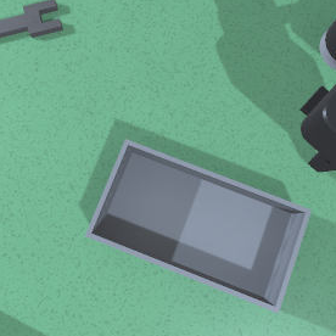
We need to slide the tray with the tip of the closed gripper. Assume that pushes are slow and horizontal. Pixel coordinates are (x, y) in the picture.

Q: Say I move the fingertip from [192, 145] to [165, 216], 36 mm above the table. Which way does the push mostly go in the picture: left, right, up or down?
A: down

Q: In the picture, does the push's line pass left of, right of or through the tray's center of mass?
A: Left of it

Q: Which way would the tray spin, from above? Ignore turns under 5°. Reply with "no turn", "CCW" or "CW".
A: CCW
